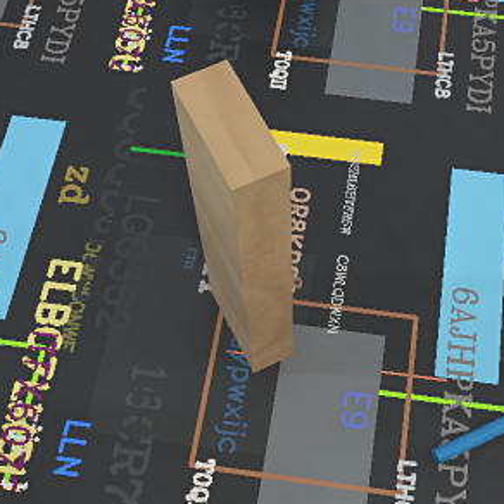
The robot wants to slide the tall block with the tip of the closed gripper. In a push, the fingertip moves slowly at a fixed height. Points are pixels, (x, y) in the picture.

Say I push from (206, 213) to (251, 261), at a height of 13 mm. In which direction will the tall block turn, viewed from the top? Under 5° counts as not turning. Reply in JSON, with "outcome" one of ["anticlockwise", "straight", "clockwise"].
{"outcome": "clockwise"}
